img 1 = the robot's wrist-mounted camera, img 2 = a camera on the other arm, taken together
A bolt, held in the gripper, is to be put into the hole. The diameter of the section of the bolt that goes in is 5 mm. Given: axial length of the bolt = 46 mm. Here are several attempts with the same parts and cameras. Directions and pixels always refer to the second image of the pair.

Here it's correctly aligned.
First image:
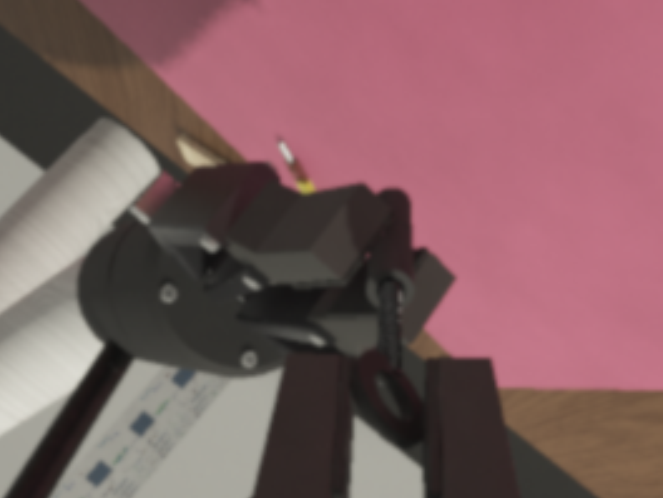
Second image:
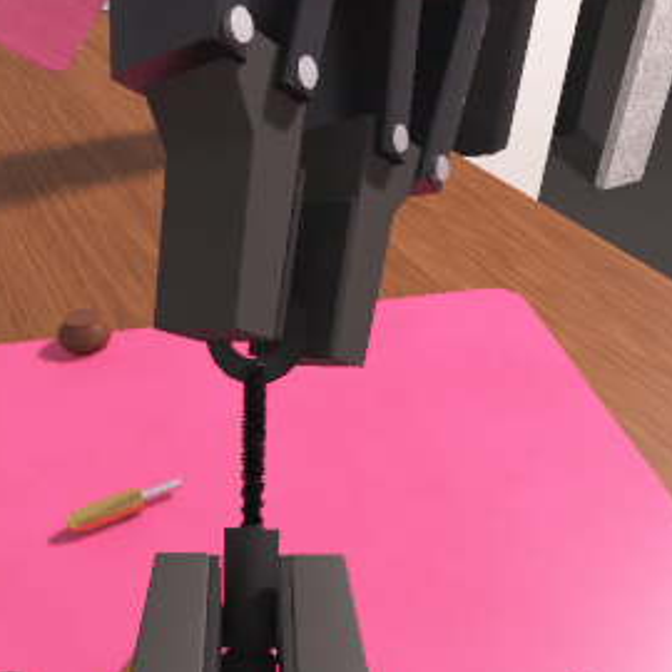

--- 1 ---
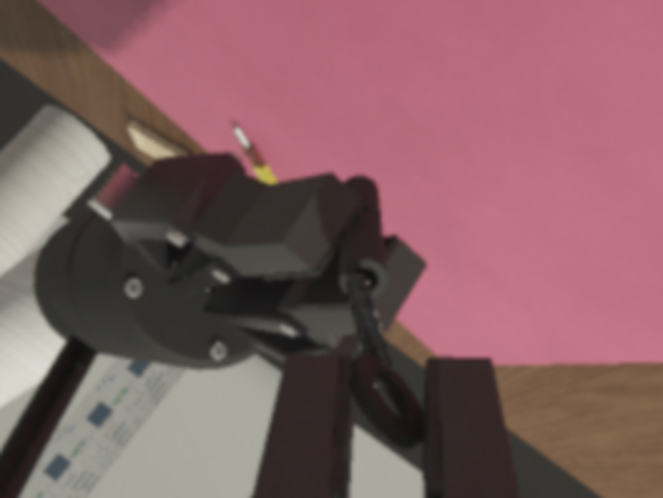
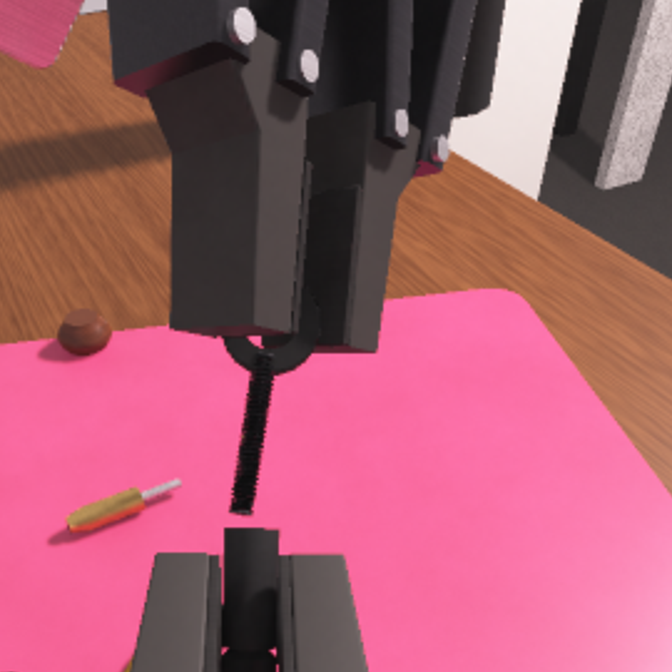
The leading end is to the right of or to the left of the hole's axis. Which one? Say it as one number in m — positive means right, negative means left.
-0.0022
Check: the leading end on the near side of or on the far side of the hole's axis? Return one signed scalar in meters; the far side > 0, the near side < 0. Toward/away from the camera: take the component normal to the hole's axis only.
-0.0005
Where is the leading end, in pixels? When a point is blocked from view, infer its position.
[240, 514]
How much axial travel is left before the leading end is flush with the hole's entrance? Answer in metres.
0.0026 m

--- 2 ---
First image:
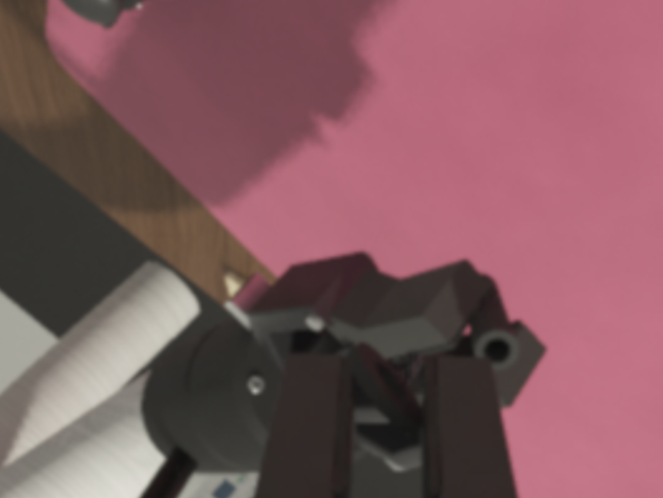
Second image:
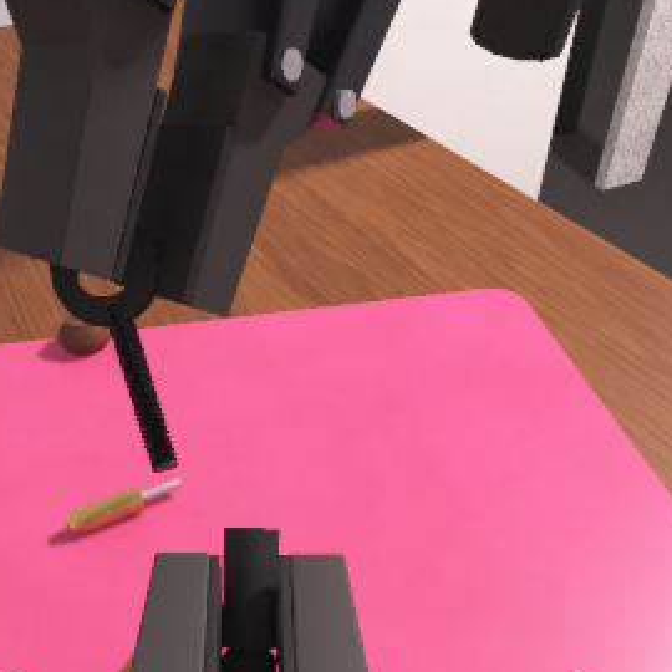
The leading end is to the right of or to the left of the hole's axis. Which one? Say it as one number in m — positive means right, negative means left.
-0.0156
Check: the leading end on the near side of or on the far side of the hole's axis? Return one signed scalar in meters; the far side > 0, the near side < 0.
-0.0133
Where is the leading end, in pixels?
[165, 468]
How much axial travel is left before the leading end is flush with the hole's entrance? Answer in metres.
0.0096 m
